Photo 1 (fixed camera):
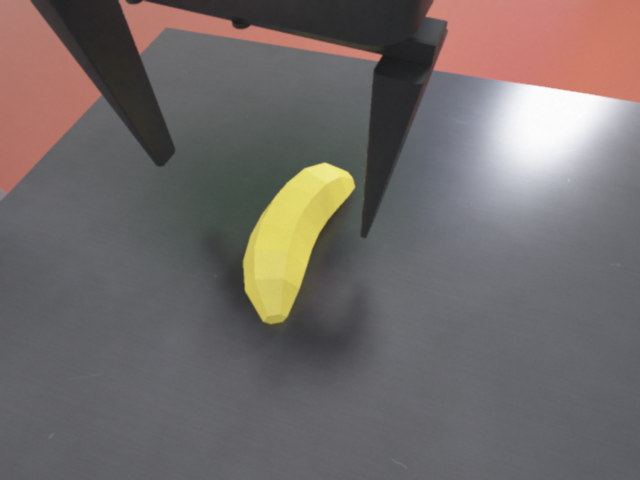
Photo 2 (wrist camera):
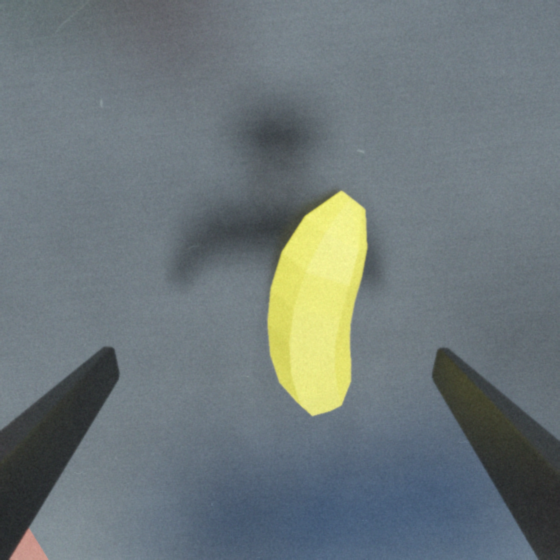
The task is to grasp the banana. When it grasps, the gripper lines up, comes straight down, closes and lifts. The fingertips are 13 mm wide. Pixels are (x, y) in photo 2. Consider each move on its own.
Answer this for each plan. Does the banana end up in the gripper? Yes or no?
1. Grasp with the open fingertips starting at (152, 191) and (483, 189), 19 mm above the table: No
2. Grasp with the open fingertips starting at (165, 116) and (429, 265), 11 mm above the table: No
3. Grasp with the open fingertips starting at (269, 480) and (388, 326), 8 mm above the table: No
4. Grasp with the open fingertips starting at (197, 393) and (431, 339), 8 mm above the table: Yes
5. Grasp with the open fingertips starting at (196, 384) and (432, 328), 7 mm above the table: Yes
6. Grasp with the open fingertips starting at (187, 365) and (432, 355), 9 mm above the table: Yes
